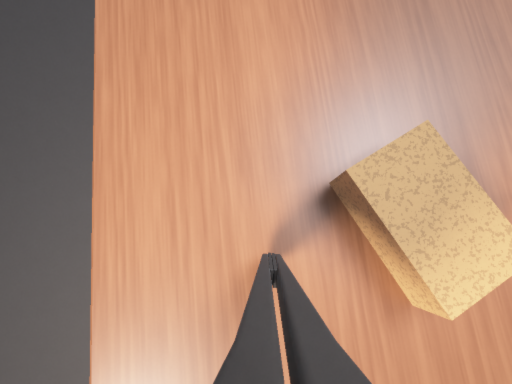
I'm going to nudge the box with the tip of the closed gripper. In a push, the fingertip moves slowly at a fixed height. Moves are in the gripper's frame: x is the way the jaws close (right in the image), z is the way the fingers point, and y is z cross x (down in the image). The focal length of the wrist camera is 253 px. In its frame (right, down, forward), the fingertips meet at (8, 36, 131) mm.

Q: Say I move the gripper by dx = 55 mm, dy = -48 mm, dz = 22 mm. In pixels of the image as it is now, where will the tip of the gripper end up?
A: (369, 165)

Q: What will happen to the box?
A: It slides, and turns clockwise by about 25° (seen from above).
